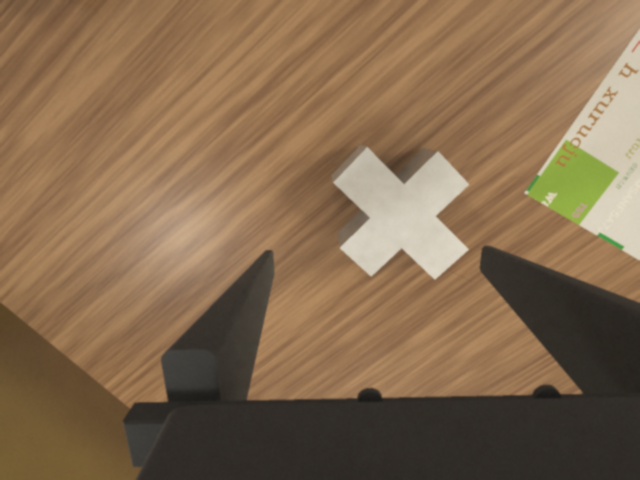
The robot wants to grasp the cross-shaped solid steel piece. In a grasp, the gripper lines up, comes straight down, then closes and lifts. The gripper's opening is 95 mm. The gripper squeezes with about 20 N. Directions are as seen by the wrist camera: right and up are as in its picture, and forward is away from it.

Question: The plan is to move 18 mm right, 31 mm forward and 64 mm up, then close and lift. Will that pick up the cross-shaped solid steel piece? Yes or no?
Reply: No

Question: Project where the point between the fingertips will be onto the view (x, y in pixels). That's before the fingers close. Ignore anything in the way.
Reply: (402, 139)

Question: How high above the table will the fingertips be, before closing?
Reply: 13 mm

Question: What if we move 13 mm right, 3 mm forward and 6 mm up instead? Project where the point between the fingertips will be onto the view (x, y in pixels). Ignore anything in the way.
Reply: (403, 247)

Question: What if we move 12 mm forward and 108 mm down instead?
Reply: (373, 477)

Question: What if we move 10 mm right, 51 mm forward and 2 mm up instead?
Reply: (380, 252)

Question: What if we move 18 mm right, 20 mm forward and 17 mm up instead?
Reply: (406, 225)
